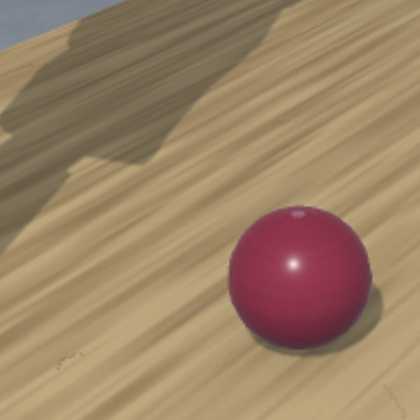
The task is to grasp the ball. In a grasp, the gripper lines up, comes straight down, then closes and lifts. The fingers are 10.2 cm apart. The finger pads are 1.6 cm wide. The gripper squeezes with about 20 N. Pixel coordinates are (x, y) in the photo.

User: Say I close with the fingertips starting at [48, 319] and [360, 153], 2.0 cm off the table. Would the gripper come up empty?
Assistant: Yes.
